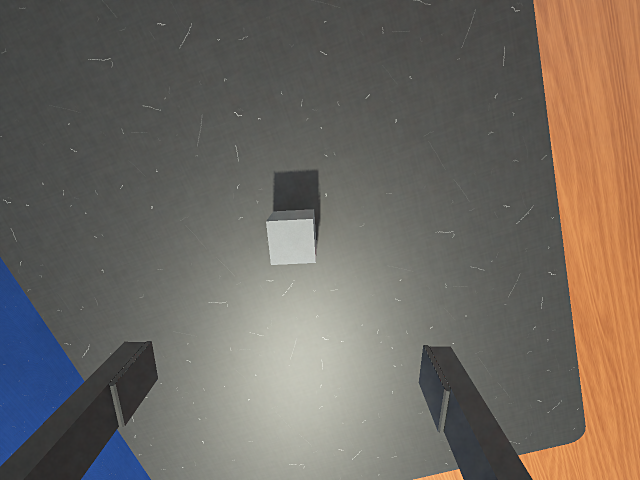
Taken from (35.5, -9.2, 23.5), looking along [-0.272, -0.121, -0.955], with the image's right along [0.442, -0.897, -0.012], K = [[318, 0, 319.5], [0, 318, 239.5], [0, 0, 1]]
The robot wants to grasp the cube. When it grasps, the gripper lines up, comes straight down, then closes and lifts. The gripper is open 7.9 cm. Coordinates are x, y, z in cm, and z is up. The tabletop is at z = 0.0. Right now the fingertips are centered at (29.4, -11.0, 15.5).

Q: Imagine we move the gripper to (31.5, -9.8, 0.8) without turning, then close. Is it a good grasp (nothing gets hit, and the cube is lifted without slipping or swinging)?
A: No.
